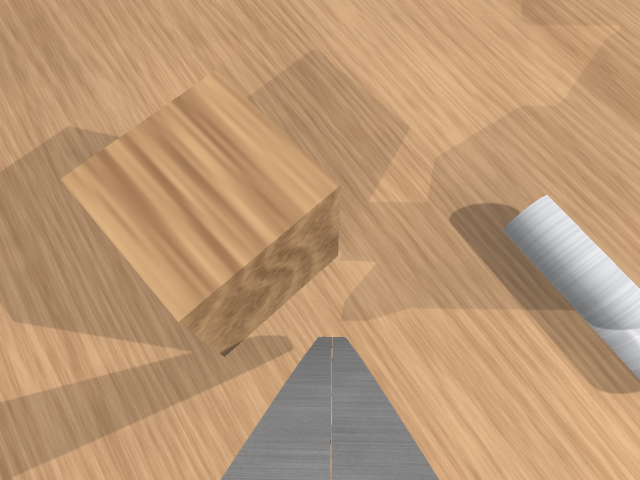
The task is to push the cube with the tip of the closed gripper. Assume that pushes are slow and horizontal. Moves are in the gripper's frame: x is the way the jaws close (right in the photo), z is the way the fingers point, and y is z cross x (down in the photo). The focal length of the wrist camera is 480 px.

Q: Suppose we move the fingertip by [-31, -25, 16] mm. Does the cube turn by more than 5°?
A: No.

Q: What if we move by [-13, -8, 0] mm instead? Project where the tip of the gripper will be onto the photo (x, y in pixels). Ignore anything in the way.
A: [293, 318]

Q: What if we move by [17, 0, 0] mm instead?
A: [380, 343]

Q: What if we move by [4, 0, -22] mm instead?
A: [346, 372]

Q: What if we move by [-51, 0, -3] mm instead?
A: [181, 343]

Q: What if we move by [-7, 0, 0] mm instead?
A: [312, 342]
